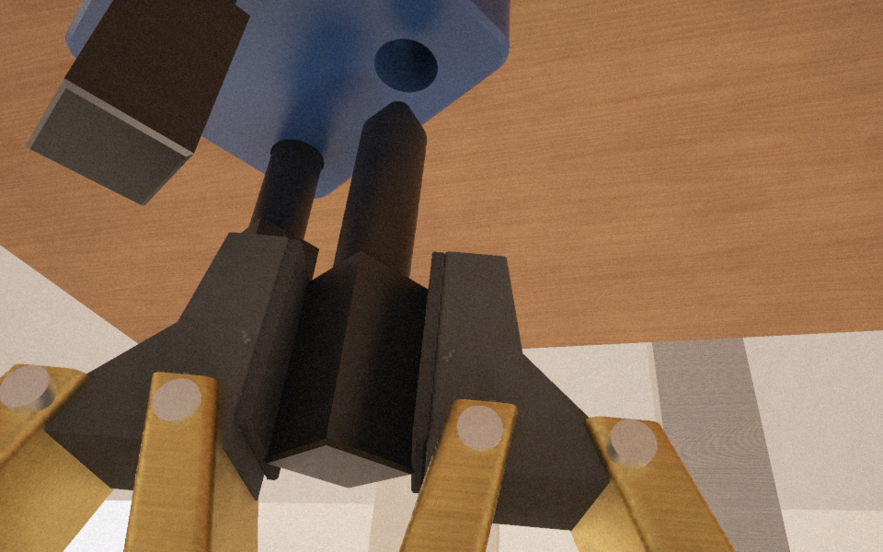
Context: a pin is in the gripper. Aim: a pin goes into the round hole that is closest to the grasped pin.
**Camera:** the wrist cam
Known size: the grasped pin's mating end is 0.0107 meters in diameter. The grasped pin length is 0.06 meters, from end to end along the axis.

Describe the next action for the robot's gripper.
It's lined up and straight, so push it straight in.

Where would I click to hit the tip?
(398, 110)

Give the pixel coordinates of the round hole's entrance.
(406, 66)

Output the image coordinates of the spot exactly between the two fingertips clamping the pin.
(370, 285)

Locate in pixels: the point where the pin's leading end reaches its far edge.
(397, 119)

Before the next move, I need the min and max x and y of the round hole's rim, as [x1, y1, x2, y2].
[374, 38, 437, 92]

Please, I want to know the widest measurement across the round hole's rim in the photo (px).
64 px

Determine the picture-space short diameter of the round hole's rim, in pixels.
52 px

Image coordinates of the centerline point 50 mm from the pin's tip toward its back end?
(352, 387)

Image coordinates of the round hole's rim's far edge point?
(401, 91)

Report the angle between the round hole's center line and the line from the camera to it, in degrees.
38°

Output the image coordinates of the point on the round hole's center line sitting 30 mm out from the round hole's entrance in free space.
(385, 194)

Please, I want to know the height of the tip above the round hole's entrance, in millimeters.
11.4 mm

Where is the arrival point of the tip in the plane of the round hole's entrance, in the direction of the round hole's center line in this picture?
(406, 67)
